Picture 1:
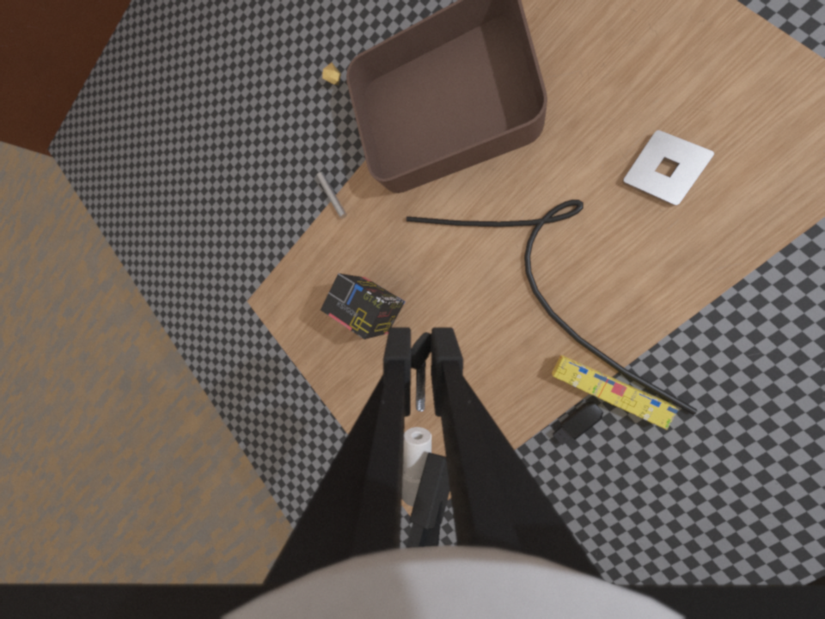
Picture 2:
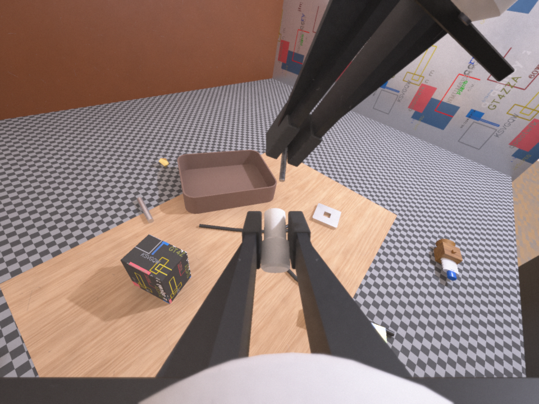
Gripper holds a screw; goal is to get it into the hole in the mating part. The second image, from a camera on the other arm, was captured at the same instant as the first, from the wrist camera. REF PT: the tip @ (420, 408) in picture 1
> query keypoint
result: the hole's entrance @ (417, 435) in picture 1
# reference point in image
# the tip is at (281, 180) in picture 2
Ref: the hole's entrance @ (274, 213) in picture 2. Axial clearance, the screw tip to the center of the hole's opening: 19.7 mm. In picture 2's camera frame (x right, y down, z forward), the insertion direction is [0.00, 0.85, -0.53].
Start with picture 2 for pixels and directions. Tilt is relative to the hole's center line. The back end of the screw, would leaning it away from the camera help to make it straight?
Yes

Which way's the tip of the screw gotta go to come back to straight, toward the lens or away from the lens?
Toward

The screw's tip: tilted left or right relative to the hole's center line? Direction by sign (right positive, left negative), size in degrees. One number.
-7

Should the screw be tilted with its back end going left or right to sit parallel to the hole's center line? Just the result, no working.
left

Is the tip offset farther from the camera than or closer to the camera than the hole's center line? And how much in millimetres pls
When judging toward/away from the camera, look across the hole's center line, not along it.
closer, 7 mm

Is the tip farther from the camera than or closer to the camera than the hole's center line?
closer
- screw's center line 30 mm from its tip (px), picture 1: (421, 350)
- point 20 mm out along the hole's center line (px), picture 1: (417, 397)
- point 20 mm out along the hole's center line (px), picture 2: (274, 186)
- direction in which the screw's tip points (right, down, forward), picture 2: [-0.11, 0.93, -0.34]
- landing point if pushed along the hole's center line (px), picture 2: (282, 207)
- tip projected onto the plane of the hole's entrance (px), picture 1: (419, 447)
